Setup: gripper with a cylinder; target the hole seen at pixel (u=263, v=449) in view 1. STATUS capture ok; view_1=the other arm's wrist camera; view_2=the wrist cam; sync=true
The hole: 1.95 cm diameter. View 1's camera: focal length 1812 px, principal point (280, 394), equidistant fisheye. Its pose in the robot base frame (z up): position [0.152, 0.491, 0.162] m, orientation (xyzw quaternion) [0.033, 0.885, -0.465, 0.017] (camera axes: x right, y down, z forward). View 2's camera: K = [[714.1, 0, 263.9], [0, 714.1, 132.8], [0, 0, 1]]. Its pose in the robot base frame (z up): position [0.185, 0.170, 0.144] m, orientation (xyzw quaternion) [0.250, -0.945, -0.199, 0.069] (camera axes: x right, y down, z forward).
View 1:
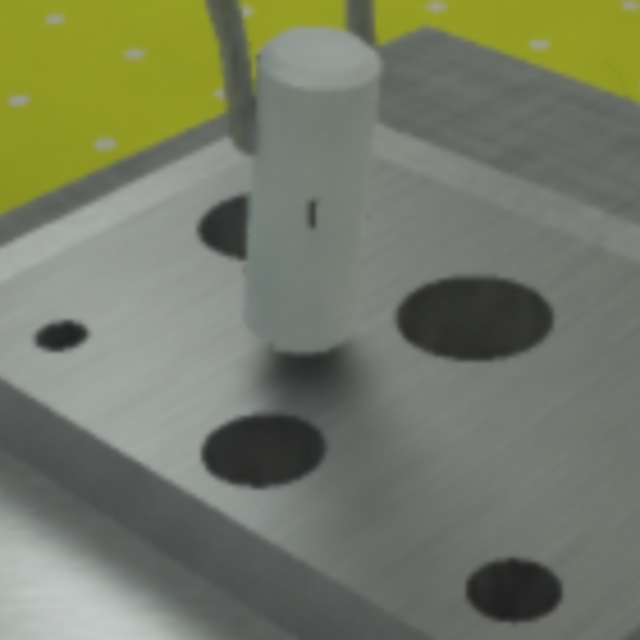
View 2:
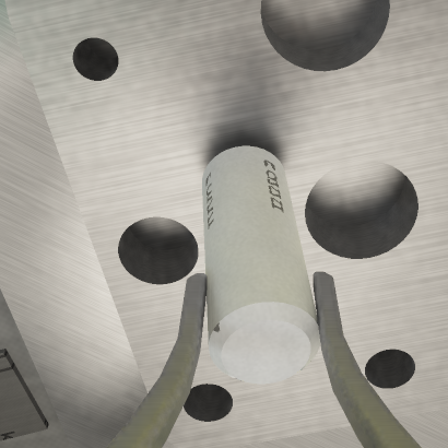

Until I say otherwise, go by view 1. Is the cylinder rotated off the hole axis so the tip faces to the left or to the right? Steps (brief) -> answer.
Tip at (299, 327)
50 mm back along its center line: (319, 60)
If it were straight, that would be at (281, 52)
The difference has a component of 36.9 px to the right
At about 6.57 px/mm, that's 36.9 / 6.57 = 5.6 mm
Its back end leans asin(5.6 / 50) = 6° that way, so its tip points to the left
Answer: Left
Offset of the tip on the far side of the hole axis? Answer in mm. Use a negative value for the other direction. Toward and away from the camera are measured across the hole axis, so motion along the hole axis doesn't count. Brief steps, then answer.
View 1: tip at (299, 327), hole at (263, 449)
View 2: tip at (243, 176), hole at (158, 251)
Let g be the gap along the axis, d the offset away from view 1's camera, and s the offset to the right in view 1
s ≈ 7.1 mm
In view 1 it looks 19.9 mm out along the axis: 0.81 g + 0.59 d - 0.01 s = 19.9
In view 2 it looks -19.5 mm out along the axis: 0.56 g - 0.79 d + 0.26 s = -19.5
Solving: g = 3.3 mm, d = 29.3 mm
Answer: +29.3
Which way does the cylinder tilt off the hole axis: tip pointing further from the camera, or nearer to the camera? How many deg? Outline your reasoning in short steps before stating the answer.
If it were straight, the cylinder would be seen about 57° from end-on
It's seen about 54° from end-on
Its back end leans 57 - 54 = 3° nearer to the camera, so its tip points further from the camera
Answer: Further, 3 degrees
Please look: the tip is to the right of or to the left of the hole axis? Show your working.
Tip at (299, 327), hole at (263, 449)
Gap along the axis ≈ 3.1 mm
Pushed straight in, it lands at (300, 343)
Its miss has a component of 44.3 px to the right
Scale that way ≈ 6.21 px/mm
Offset = 44.3 / 6.21 = 7.1 mm
Answer: Right
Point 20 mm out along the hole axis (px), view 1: (254, 341)
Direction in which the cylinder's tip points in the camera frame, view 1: [-0.05, 0.79, 0.61]
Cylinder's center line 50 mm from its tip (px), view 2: (265, 343)
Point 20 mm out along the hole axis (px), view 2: (148, 303)
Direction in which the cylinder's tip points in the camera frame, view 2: [-0.10, -0.51, 0.86]
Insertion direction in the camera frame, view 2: [-0.03, -0.41, 0.91]
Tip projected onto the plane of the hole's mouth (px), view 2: (243, 170)
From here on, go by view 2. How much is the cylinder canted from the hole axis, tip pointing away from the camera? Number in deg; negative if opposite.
-6
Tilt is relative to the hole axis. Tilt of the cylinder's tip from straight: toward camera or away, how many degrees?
Toward, 6°
